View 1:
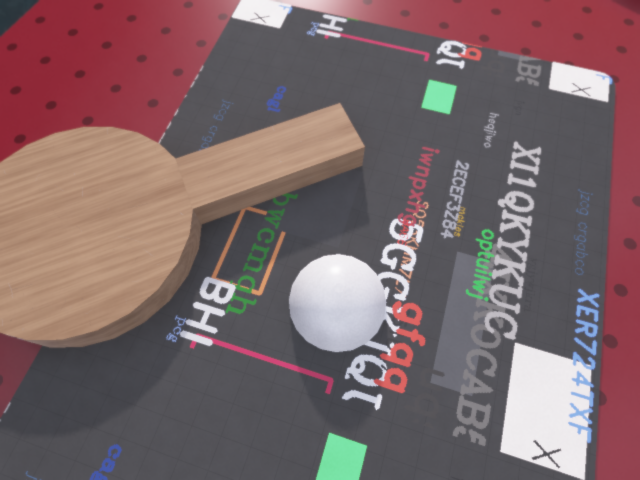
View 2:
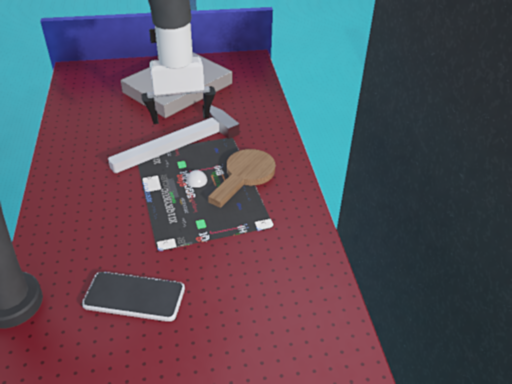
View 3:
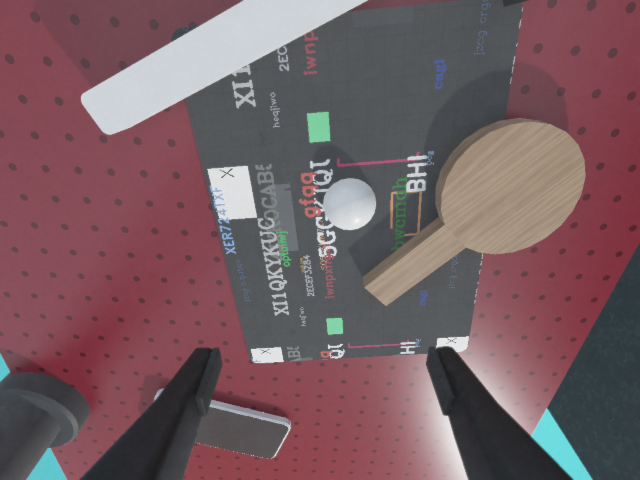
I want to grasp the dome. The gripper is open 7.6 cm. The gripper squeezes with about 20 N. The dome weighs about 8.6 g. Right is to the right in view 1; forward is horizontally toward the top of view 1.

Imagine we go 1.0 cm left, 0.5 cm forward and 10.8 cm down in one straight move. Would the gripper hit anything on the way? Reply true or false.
false
